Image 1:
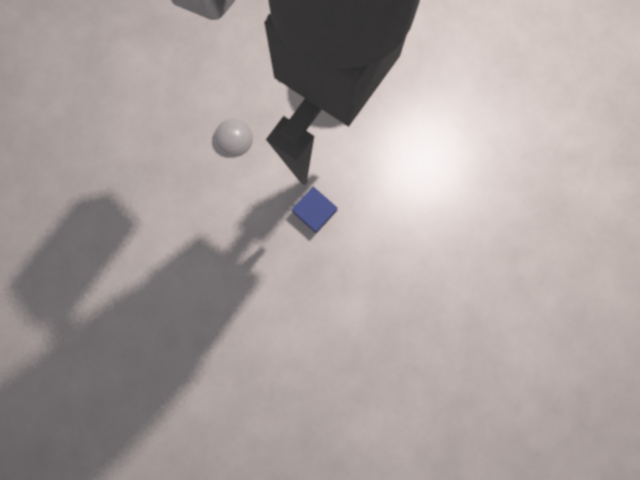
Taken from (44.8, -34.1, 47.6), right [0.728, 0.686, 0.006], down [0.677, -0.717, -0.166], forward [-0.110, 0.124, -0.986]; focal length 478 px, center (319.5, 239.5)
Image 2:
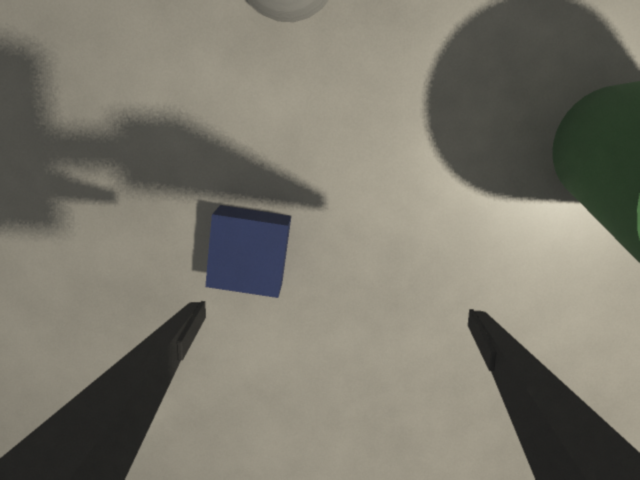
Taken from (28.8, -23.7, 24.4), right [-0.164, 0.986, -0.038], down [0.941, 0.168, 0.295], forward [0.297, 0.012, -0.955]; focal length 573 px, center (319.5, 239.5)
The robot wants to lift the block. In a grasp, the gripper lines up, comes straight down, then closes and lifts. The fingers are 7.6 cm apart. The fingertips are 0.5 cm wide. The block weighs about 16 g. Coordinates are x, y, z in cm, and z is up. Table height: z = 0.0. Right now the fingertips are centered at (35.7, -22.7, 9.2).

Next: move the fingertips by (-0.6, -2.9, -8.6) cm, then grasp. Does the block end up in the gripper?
No.

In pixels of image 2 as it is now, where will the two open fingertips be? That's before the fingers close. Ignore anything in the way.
(185, 202) and (362, 206)

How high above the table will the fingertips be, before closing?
0.6 cm

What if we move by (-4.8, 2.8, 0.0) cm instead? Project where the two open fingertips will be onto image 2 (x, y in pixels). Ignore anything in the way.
(326, 163) and (614, 170)

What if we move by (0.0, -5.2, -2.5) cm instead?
(68, 252) and (296, 259)

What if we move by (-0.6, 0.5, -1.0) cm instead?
(233, 279) and (483, 286)

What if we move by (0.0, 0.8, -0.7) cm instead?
(237, 304) and (489, 311)
